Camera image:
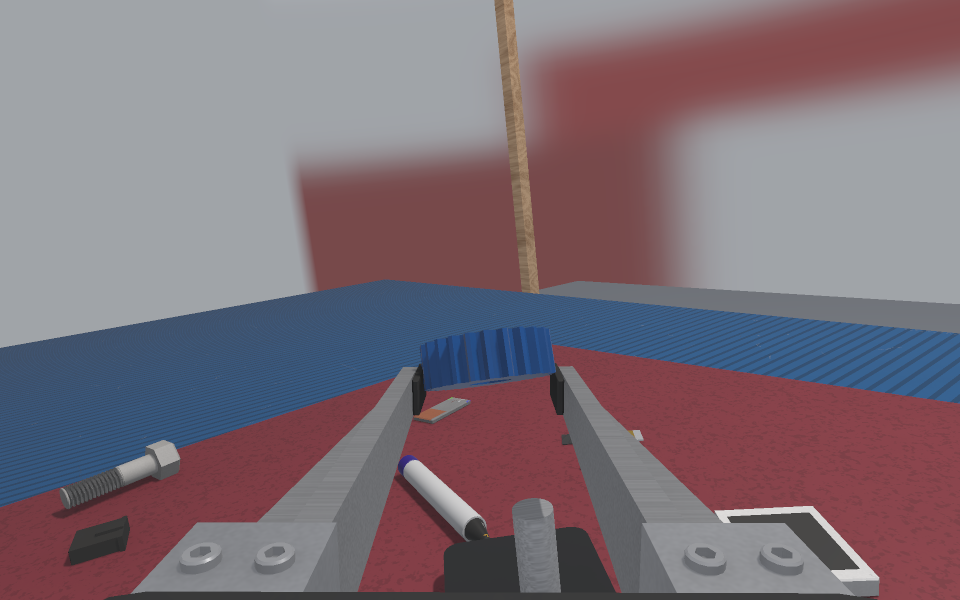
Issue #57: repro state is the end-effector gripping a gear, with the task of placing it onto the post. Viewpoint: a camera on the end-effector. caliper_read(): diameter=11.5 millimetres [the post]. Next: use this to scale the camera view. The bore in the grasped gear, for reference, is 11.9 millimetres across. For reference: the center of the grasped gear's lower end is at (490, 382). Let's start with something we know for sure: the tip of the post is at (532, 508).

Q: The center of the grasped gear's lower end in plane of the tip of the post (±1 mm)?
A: No
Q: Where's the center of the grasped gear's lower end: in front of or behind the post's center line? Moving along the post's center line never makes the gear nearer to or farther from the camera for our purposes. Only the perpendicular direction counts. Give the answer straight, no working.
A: Behind
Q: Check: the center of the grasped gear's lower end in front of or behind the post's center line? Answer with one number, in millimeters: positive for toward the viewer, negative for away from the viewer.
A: -5.1
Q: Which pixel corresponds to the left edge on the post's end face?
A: (511, 510)
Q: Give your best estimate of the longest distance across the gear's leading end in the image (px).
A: 119 px
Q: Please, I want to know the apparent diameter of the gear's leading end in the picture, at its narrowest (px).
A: 6 px
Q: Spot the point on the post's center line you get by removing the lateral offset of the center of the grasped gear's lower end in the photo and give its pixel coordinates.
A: (520, 385)
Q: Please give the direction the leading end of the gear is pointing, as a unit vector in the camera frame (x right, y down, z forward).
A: [0.13, 0.97, -0.19]
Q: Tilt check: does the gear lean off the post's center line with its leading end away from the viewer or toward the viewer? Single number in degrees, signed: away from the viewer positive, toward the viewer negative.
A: -20
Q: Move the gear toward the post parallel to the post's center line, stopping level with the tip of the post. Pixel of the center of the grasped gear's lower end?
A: (503, 501)
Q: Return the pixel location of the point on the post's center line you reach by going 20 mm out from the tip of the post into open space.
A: (525, 441)
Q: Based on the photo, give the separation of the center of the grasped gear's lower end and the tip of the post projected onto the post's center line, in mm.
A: 36.0 mm
